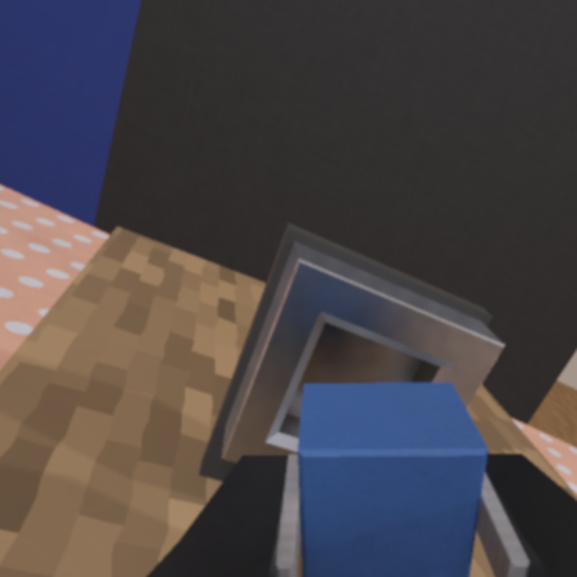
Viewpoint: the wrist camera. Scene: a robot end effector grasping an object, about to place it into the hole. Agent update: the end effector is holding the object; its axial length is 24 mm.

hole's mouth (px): (359, 404)
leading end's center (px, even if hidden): (375, 447)
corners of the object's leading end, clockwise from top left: (308, 385), (446, 385), (435, 501), (311, 502)
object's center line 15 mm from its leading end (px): (383, 494)
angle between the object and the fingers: 0°
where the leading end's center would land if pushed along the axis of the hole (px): (360, 399)
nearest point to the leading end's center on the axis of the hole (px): (374, 452)

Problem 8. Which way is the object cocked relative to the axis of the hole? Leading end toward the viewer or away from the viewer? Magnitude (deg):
5° away

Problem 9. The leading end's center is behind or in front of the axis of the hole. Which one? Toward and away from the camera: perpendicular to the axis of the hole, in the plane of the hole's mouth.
in front

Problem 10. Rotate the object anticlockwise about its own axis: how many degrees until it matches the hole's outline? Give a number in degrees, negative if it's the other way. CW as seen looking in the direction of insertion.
-23

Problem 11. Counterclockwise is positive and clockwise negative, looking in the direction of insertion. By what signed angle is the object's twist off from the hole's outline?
+23°

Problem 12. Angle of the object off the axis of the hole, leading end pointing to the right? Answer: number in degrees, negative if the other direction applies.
4

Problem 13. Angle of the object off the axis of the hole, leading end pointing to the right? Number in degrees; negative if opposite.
4
